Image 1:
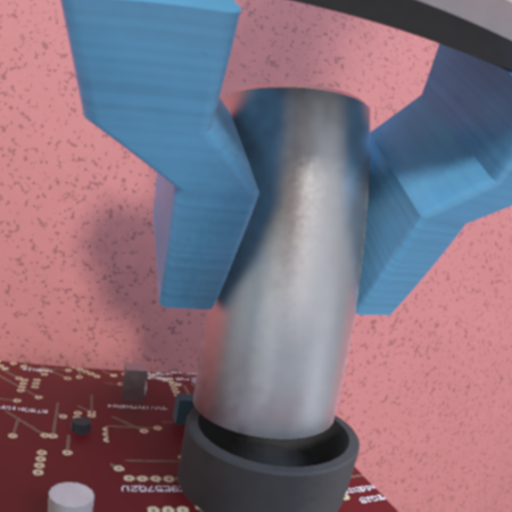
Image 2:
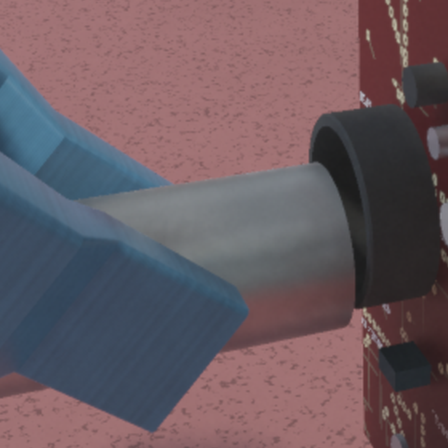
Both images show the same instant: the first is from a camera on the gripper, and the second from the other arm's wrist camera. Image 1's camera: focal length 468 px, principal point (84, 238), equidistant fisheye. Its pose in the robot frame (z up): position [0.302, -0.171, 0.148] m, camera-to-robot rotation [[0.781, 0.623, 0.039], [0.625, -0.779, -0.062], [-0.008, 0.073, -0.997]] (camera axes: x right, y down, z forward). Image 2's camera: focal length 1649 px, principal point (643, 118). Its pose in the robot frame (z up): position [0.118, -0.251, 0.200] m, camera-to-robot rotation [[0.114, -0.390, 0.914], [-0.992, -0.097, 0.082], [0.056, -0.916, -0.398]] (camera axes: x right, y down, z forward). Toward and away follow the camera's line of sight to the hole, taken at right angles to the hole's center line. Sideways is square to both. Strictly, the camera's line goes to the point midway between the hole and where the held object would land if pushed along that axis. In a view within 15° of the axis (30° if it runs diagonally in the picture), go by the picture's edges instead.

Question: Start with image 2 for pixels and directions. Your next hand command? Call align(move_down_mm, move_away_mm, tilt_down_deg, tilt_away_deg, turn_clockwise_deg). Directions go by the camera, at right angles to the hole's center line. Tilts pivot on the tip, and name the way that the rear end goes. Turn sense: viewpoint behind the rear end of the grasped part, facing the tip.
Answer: align(-5.1, -2.4, 0, 0, 0)

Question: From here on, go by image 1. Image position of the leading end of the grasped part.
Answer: (264, 406)

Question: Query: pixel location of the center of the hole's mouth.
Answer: (274, 427)

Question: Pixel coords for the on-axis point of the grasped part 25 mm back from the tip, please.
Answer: (284, 275)

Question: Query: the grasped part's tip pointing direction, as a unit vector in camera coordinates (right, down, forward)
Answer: [-0.07, 0.99, 0.07]

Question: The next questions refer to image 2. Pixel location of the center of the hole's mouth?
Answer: (338, 211)

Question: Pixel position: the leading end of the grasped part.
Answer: (328, 245)

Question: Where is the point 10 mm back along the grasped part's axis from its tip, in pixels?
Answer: (268, 256)

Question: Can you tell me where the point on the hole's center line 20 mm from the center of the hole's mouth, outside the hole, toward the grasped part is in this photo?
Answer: (215, 232)

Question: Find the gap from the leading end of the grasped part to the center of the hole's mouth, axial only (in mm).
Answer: 1.9 mm

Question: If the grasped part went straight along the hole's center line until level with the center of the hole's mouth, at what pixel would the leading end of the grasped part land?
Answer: (339, 243)

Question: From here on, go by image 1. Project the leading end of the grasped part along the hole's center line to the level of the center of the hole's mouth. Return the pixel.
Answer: (262, 415)

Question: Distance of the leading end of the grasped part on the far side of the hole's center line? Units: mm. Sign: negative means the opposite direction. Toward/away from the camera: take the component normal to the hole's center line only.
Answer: 4.9
